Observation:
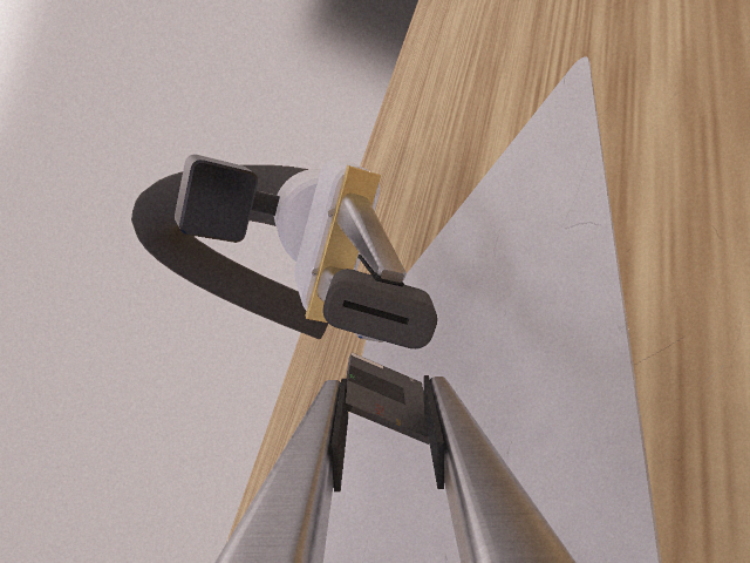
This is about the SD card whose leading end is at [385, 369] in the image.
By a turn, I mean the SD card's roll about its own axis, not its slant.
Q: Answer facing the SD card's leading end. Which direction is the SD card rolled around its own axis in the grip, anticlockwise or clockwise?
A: Anticlockwise
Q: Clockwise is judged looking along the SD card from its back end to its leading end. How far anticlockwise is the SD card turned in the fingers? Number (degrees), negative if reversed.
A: -27
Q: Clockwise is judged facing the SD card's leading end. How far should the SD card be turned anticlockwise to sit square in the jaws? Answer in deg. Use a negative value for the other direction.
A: -27
